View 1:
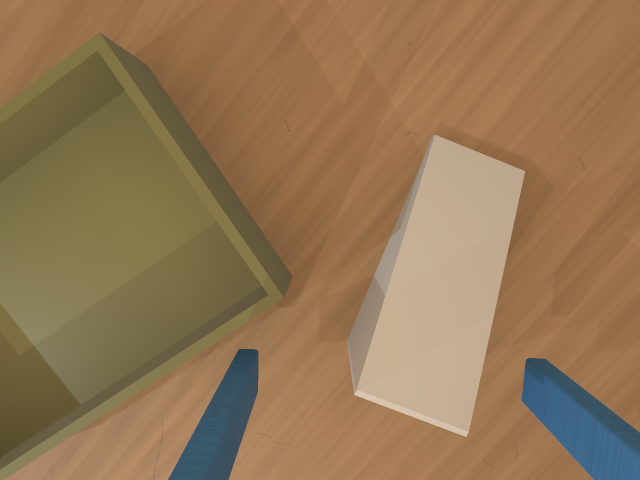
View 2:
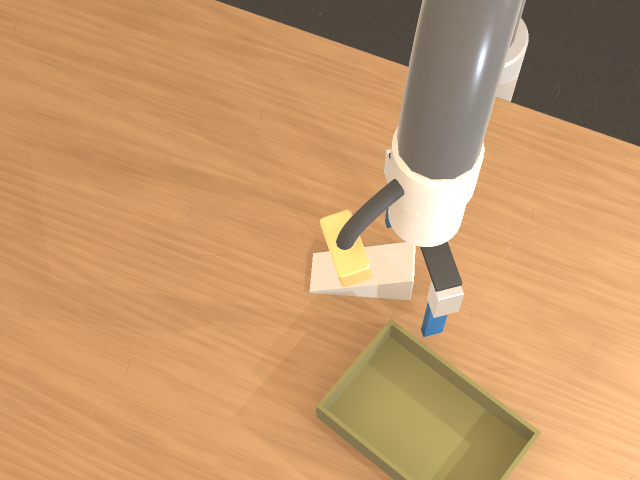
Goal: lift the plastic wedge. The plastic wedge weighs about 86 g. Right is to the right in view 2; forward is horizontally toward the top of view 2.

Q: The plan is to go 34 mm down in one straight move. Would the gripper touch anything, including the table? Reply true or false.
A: true
